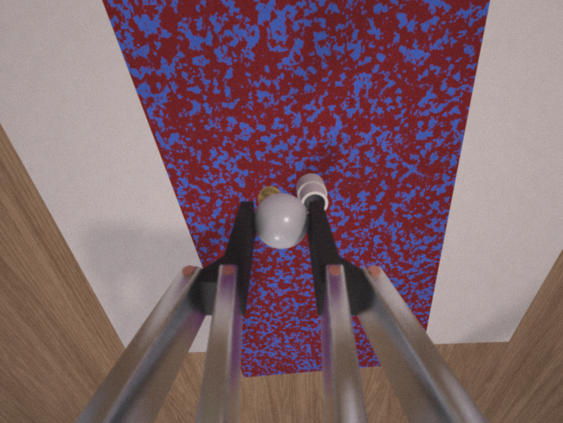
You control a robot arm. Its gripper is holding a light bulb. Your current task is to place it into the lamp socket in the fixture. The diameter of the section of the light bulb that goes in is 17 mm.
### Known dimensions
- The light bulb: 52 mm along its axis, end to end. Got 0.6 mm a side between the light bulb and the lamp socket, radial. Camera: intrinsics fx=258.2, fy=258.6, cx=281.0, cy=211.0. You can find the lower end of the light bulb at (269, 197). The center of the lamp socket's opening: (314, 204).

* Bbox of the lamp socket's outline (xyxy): [303, 194, 325, 213]
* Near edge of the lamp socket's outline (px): (313, 194)
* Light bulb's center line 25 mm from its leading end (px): (277, 212)
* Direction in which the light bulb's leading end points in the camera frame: [-0.22, -0.42, 0.88]
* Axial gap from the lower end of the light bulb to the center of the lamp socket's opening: 33.5 mm
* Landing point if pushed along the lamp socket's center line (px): (271, 178)
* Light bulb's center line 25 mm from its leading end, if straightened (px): (267, 215)
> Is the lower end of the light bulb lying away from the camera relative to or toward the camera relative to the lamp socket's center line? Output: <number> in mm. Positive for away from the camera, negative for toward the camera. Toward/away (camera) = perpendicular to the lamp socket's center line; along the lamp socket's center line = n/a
-26.4
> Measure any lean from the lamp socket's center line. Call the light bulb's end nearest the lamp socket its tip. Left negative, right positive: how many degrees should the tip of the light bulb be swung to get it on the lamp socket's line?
13°
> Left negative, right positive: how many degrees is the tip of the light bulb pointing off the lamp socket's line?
-13°
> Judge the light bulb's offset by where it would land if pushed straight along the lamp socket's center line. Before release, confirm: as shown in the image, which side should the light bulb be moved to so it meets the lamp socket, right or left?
Right
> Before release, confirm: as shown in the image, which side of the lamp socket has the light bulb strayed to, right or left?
Left
